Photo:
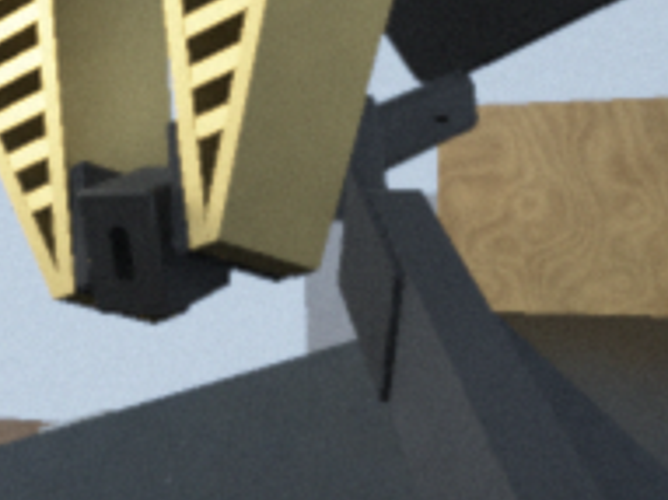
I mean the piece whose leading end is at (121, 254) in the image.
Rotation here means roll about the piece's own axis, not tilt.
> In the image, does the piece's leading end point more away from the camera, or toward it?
Toward
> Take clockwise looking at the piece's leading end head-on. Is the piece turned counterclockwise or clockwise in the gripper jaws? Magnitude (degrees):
Clockwise, 17°
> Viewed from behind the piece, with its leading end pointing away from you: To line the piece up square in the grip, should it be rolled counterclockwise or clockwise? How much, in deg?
Clockwise, 17°
